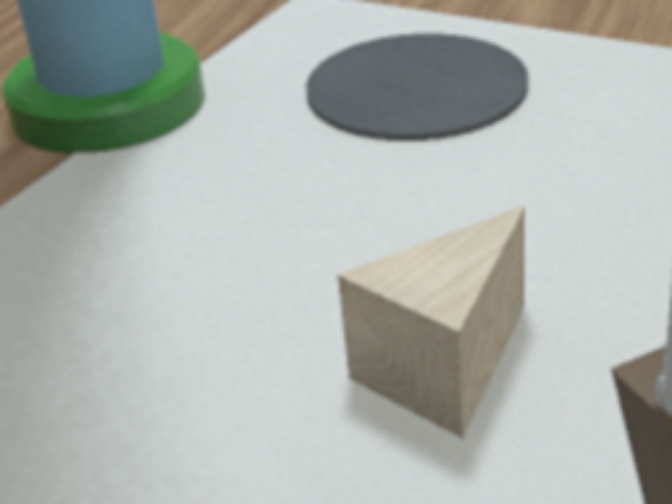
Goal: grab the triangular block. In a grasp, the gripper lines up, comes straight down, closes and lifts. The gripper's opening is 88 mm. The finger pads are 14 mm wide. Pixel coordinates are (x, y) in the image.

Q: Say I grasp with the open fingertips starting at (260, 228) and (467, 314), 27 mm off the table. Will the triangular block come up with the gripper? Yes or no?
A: No
